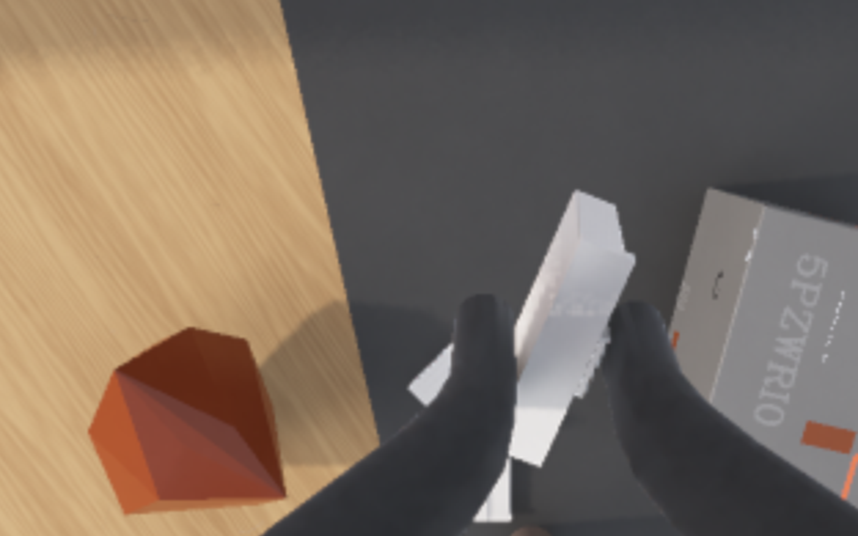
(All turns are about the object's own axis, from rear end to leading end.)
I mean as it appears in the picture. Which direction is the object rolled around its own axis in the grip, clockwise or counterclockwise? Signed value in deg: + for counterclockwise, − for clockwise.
-19
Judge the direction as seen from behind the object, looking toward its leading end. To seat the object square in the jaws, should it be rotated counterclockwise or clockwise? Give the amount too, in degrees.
counterclockwise, 19 degrees
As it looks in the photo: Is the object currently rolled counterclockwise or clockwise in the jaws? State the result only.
clockwise
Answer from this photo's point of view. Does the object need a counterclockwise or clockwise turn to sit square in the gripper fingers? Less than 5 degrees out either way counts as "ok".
counterclockwise
